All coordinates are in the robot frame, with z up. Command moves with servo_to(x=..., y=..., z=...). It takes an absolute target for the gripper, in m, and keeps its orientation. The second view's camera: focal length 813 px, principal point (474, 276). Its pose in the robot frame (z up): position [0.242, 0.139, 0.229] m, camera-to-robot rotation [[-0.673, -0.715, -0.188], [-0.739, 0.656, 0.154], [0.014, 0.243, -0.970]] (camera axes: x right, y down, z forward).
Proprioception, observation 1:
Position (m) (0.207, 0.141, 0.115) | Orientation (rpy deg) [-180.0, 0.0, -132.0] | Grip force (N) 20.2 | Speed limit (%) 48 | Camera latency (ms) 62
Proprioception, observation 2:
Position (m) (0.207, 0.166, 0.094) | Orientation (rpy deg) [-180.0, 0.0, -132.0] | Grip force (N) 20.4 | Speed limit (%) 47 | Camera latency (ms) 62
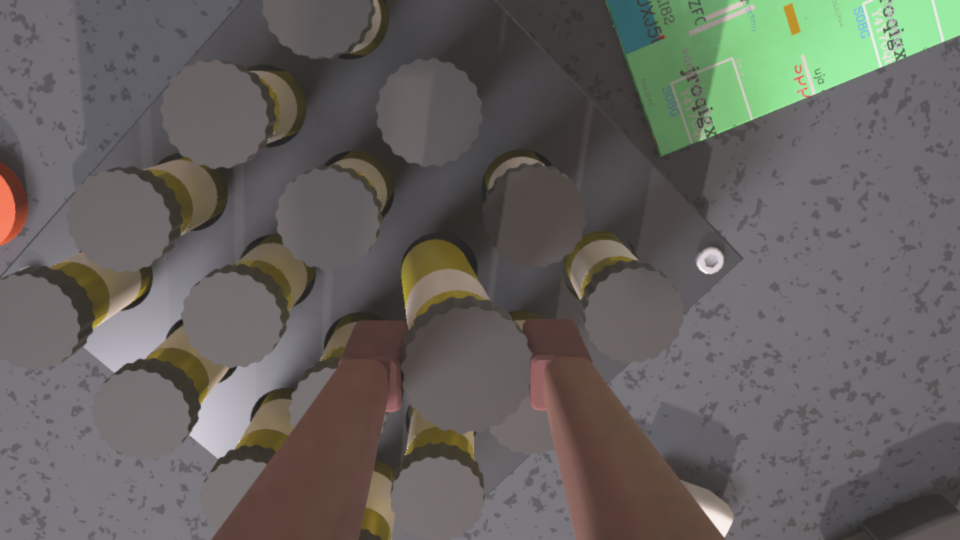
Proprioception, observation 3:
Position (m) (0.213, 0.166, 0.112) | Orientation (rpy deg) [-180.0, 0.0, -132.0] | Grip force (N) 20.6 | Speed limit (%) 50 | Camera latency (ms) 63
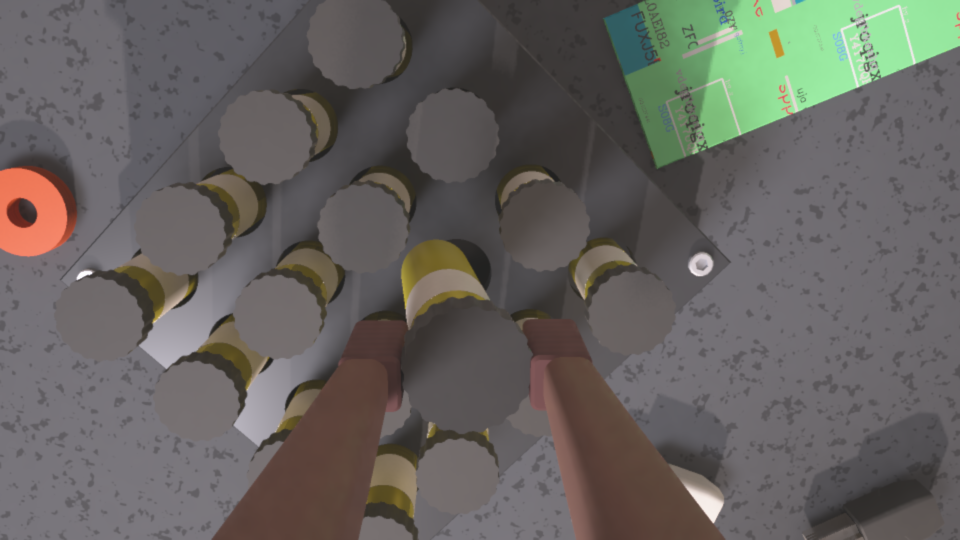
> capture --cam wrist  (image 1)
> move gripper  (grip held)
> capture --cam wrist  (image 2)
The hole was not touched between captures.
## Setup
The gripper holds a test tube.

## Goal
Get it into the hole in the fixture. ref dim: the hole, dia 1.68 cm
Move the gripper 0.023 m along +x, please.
servo_to(x=0.236, y=0.166, z=0.112)
